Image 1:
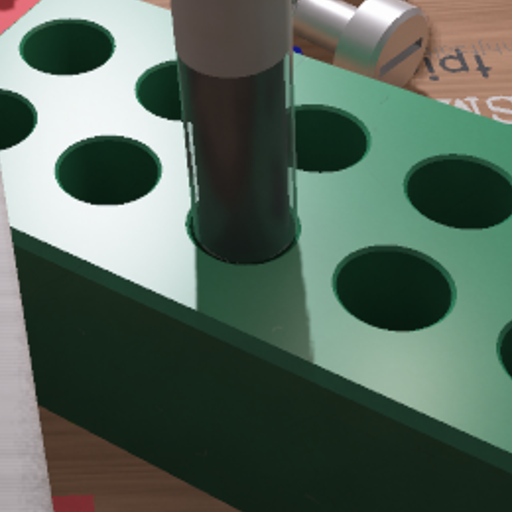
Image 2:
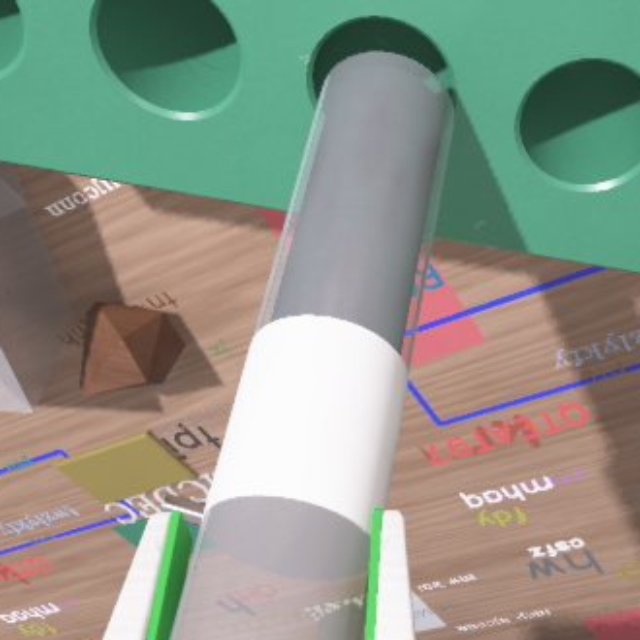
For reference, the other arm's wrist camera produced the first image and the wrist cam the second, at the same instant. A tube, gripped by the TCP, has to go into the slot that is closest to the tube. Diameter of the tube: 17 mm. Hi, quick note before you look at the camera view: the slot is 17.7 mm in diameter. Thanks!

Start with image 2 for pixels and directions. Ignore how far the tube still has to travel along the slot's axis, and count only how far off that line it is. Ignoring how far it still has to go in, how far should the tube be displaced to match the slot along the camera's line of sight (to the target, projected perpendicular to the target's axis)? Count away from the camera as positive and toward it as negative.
-1.2 mm
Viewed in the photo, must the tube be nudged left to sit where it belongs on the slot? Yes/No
Yes
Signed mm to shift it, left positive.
1.3 mm
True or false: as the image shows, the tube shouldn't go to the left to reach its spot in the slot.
False
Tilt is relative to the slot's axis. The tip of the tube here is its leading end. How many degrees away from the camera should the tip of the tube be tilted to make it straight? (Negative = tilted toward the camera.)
6.9°
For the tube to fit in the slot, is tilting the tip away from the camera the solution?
Yes
